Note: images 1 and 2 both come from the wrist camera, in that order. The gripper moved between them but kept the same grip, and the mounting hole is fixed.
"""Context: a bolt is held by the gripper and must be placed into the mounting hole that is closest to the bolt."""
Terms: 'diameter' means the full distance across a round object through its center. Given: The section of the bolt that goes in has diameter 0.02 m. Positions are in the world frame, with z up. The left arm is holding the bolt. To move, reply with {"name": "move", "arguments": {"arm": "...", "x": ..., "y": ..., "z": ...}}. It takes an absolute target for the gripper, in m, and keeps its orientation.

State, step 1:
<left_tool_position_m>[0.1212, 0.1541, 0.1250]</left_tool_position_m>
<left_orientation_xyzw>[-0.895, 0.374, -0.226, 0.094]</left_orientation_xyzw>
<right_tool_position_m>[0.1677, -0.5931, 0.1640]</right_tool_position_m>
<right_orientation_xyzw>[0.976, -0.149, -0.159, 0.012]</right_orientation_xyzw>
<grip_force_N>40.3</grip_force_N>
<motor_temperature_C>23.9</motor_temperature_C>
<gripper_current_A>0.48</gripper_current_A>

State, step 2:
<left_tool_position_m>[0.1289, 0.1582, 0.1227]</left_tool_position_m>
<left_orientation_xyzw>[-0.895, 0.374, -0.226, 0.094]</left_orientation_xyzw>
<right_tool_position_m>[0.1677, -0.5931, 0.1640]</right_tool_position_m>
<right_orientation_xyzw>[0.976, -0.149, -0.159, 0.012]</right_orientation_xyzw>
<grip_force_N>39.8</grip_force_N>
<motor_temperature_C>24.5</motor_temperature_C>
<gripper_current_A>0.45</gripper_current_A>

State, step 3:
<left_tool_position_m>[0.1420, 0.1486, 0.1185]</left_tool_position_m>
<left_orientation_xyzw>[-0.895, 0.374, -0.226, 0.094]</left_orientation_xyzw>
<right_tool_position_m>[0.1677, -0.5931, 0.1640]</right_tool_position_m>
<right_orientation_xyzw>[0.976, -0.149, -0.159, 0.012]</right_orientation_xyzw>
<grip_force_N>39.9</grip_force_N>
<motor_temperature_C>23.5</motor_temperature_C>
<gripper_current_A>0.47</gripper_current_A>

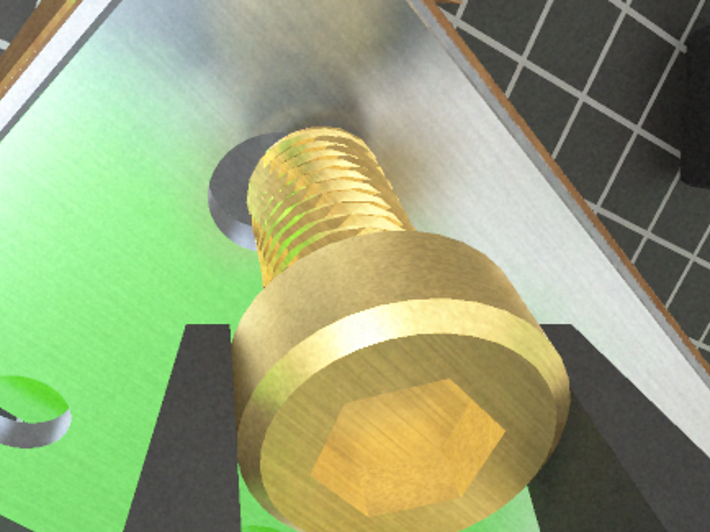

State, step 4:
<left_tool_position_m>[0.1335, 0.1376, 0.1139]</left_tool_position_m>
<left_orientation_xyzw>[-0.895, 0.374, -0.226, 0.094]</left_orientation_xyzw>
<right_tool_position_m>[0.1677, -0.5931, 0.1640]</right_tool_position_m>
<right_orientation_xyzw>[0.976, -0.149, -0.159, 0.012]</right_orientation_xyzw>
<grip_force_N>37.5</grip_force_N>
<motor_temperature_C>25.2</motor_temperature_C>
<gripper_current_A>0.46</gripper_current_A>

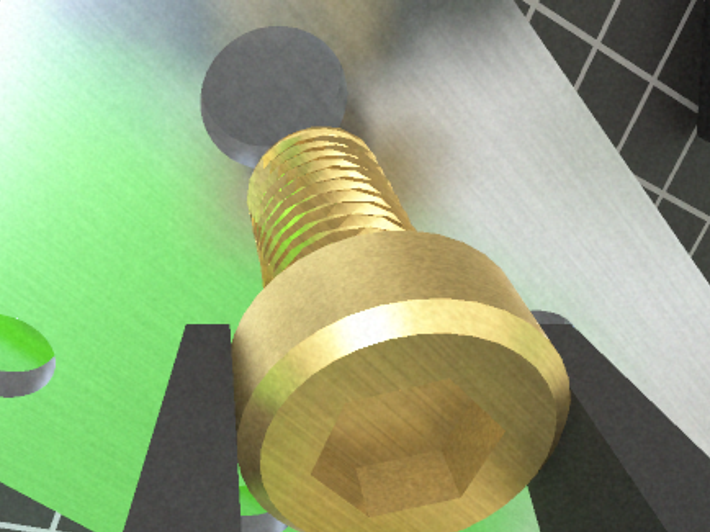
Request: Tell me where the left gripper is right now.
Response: [0.1335, 0.1376, 0.1139]
